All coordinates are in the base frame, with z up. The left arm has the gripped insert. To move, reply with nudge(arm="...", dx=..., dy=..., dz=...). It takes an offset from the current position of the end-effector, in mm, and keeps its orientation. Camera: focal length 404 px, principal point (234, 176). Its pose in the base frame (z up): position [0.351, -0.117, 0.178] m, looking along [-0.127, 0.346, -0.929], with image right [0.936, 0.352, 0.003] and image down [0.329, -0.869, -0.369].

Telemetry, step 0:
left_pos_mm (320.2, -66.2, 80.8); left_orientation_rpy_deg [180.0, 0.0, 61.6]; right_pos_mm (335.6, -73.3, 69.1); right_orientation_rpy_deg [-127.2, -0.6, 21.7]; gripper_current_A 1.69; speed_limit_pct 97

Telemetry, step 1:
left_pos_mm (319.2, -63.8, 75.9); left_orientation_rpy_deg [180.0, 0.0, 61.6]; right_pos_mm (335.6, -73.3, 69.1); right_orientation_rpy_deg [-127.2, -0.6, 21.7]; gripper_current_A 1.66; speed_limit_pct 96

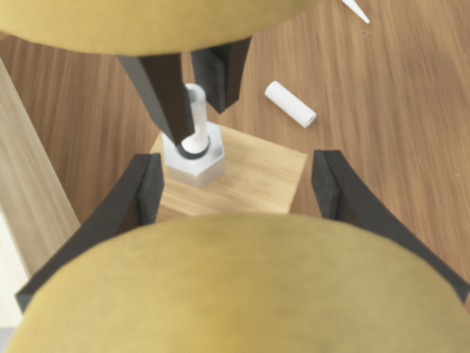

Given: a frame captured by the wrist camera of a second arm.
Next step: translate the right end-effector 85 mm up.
nudge(arm="right", dx=0.0, dy=0.0, dz=85.0)

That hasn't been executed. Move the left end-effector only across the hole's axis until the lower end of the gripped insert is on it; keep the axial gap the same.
nudge(arm="left", dx=-0.5, dy=-1.0, dz=0.0)
